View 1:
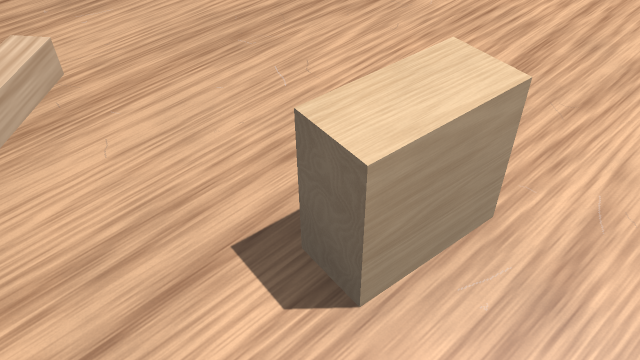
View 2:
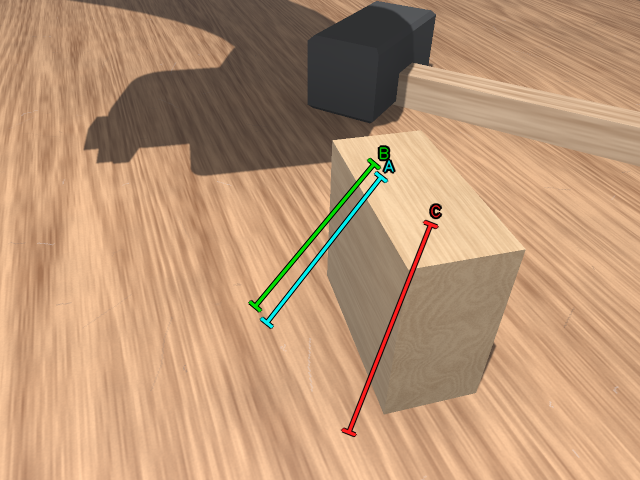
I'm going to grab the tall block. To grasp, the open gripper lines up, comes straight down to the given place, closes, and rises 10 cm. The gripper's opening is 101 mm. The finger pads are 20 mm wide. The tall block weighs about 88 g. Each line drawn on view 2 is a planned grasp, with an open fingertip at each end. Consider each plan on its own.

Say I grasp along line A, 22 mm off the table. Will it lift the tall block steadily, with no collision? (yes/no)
no

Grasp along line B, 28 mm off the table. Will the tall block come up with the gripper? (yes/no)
no
